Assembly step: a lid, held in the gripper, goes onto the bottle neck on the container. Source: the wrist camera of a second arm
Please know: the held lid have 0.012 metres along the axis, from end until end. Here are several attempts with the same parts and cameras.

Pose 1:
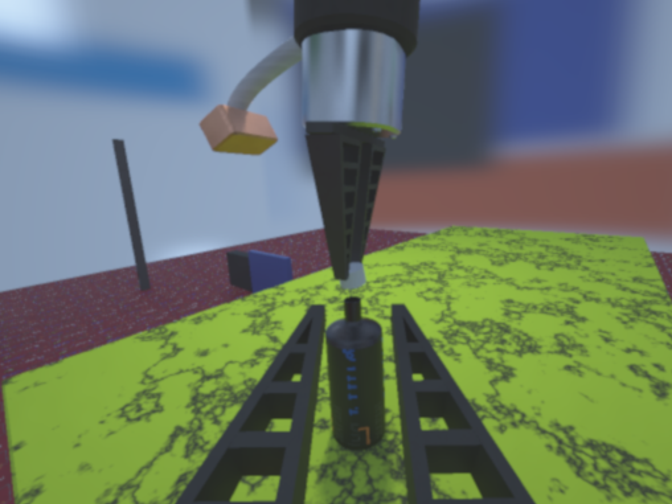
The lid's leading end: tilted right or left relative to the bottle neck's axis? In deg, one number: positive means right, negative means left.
8.5

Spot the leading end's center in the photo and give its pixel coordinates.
[353, 283]

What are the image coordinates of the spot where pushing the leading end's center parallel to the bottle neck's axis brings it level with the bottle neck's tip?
[354, 299]

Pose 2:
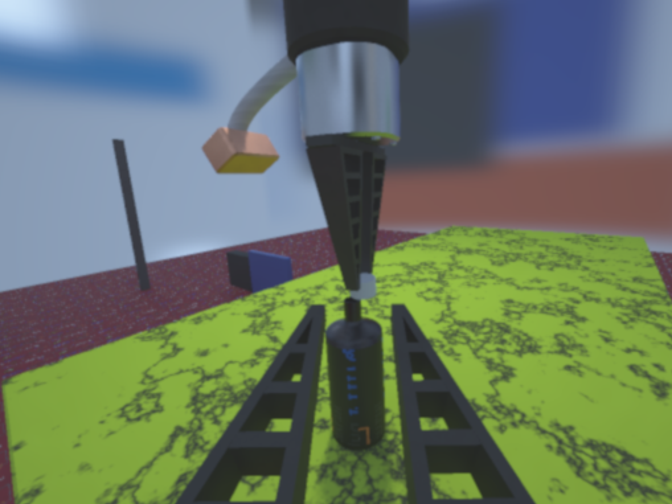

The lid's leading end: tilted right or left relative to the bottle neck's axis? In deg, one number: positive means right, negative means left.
2.6

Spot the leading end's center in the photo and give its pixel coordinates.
[363, 294]

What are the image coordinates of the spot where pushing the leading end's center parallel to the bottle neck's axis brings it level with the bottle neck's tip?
[363, 300]

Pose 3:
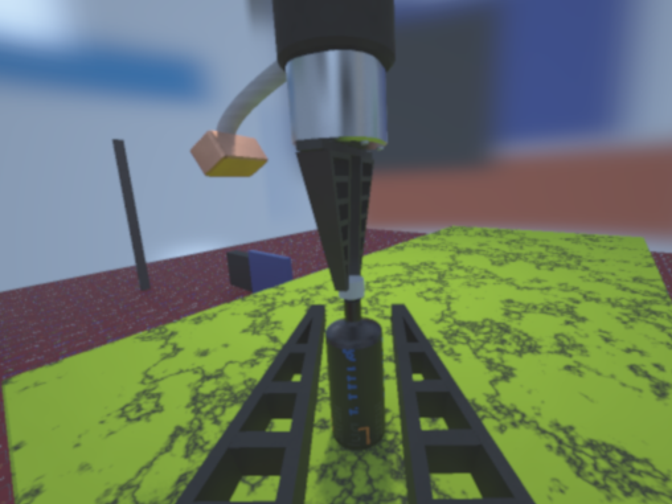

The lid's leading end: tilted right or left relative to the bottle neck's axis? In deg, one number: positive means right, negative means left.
-0.6

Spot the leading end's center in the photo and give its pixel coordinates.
[351, 295]

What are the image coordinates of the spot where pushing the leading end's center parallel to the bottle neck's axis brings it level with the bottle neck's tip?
[351, 299]

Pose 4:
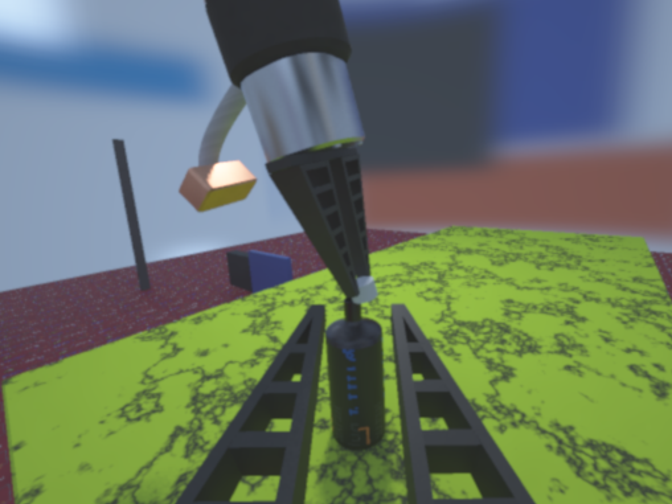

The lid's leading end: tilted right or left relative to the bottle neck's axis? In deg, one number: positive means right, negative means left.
13.3

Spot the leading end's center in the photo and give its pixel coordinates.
[365, 297]

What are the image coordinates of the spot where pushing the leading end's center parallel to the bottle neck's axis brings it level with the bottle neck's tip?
[365, 300]

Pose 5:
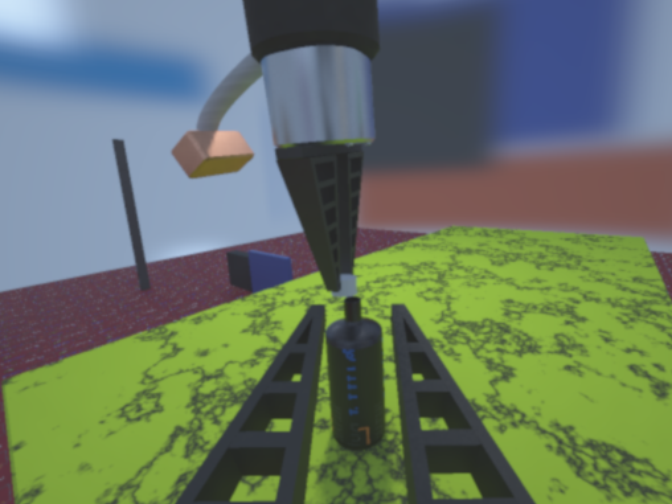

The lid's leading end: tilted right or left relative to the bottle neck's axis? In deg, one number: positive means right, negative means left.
-1.9

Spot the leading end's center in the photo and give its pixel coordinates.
[344, 293]

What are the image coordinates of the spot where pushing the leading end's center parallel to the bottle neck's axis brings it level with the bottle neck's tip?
[344, 299]

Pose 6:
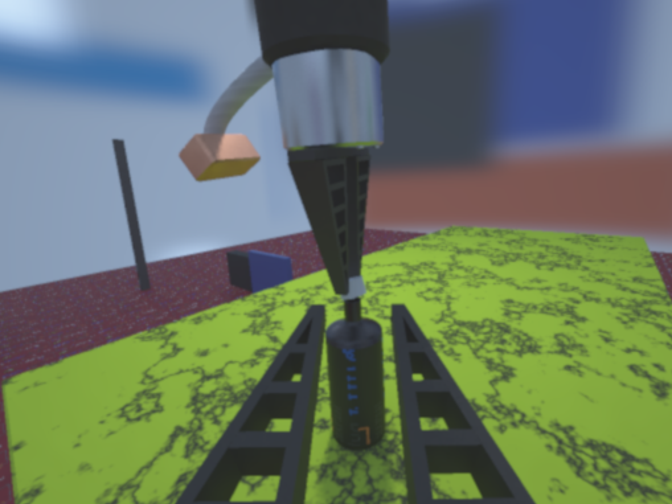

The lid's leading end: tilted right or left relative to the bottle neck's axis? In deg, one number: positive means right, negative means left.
11.9

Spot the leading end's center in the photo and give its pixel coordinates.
[354, 295]

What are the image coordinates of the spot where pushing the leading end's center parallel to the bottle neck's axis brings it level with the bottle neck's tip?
[354, 299]

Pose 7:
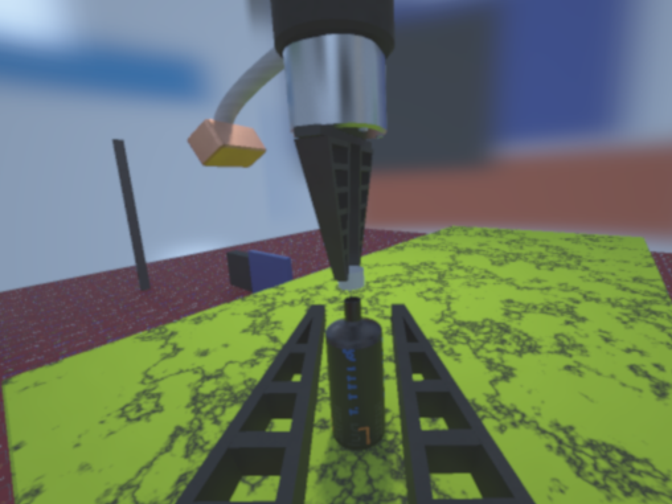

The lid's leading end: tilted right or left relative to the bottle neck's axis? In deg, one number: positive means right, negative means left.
0.0

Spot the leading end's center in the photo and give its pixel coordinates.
[351, 285]

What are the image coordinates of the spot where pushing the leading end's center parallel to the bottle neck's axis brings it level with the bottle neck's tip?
[352, 299]

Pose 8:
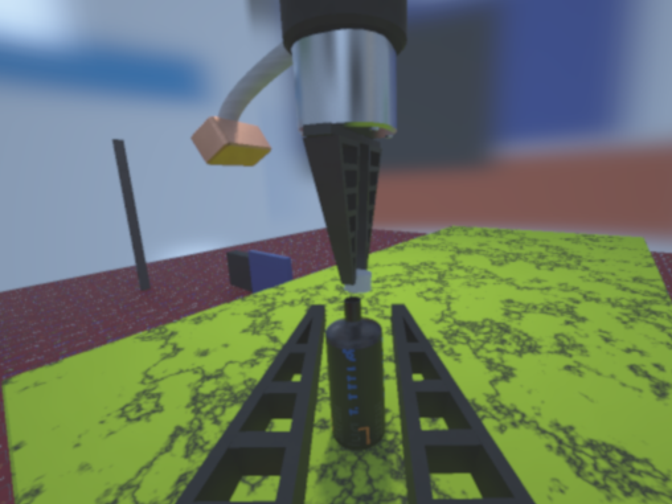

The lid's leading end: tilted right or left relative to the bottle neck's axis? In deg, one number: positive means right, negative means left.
-4.5

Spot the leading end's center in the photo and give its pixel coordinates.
[357, 289]

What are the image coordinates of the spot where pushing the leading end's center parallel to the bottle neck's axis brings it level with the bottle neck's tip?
[358, 302]
